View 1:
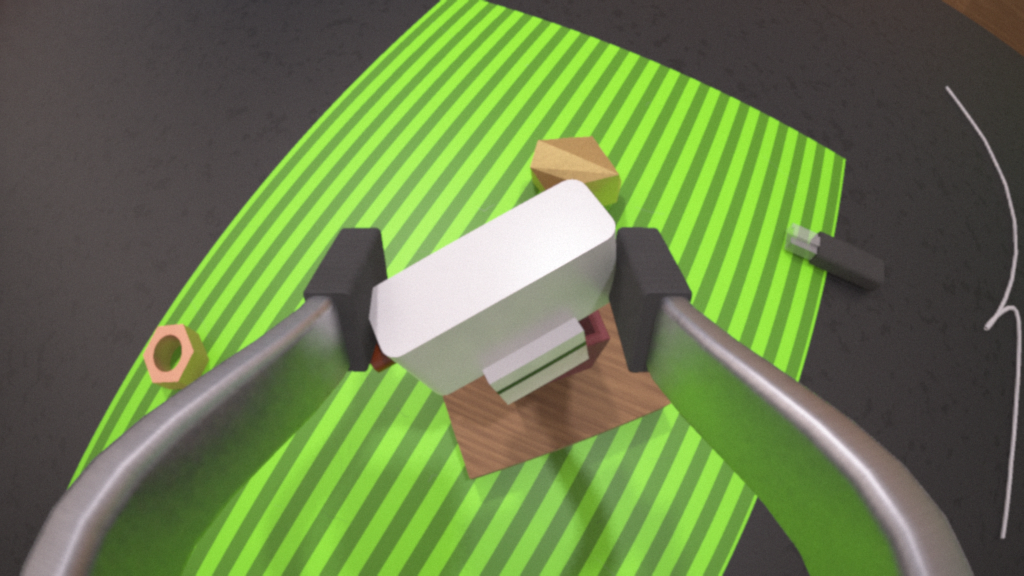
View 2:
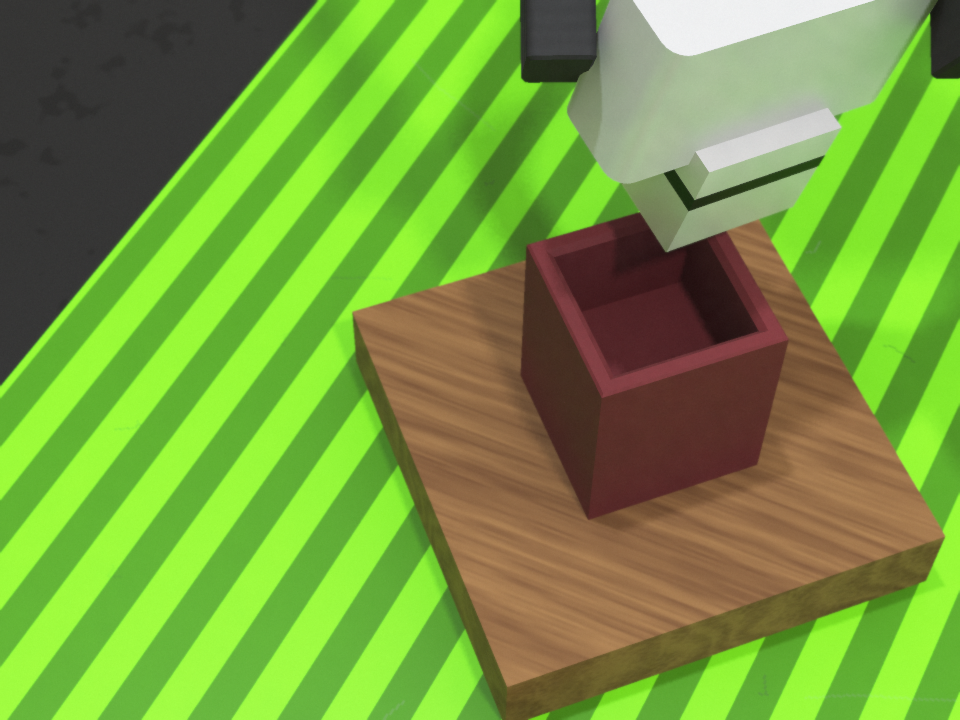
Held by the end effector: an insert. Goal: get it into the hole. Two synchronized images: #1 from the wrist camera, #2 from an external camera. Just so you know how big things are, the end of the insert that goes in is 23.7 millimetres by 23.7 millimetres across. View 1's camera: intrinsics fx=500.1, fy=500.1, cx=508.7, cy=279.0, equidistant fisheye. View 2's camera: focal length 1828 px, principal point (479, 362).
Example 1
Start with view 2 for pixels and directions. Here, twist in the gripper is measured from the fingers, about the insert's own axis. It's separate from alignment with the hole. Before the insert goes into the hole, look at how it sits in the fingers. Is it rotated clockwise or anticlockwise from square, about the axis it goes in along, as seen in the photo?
It's rotated anticlockwise from square.

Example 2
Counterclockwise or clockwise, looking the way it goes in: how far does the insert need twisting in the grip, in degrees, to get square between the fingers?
clockwise, 27 degrees

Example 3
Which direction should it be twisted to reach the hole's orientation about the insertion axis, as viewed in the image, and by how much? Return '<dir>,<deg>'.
clockwise,9

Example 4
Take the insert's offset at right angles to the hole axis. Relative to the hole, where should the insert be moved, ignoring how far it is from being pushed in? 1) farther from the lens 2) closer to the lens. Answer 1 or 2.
2

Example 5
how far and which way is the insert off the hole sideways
2.3 mm right

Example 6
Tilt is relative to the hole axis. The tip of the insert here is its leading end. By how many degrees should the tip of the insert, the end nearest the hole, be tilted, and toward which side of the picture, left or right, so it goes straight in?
12° to the right
